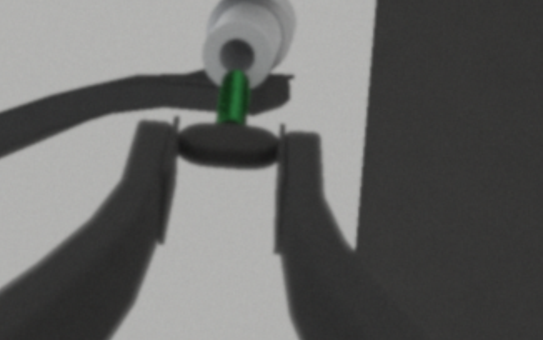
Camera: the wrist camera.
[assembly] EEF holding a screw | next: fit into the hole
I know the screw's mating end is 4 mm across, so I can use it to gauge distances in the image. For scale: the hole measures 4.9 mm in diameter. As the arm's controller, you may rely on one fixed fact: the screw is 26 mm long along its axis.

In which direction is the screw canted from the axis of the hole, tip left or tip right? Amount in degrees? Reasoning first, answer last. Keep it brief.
Tip at (235, 82)
20 mm back along its center line: (229, 139)
If it were straight, that would be at (215, 122)
The difference has a component of 13.2 px right
At about 8.3 px/mm, that's 13.2 / 8.3 = 1.6 mm
Its rear end leans asin(1.6 / 20) = 5° that way, so its tip points left
=> Left, 5°
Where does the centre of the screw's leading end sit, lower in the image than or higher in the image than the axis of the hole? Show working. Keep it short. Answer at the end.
Tip at (235, 82), hole at (236, 56)
Gap along the axis ≈ 0.4 mm
Pushed straight in, it lands at (236, 82)
Its miss has a component of 25.8 px toward the bottom of the picture
Scale that way ≈ 7.28 px/mm
Offset = 25.8 / 7.28 = 3.5 mm
=> Lower
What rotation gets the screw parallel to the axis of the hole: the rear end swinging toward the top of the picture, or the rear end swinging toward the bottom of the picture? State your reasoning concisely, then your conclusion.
Tip at (235, 82)
20 mm back along its center line: (229, 139)
If it were straight, that would be at (215, 122)
The difference has a component of 16.3 px toward the bottom of the picture
At about 8.1 px/mm, that's 16.3 / 8.1 = 2.0 mm
Its rear end leans asin(2.0 / 20) = 6° that way, so its tip points toward the top of the picture
=> Up
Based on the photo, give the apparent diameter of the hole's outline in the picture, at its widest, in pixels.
37 px
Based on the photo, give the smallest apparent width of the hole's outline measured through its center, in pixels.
35 px
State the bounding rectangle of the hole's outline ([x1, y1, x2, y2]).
[218, 38, 255, 74]
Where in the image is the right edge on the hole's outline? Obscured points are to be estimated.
(255, 57)
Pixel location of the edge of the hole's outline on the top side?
(237, 38)
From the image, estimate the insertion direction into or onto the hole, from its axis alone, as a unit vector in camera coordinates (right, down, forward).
[0.17, -0.15, 0.97]
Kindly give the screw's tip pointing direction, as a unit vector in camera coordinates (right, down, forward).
[0.09, -0.25, 0.96]
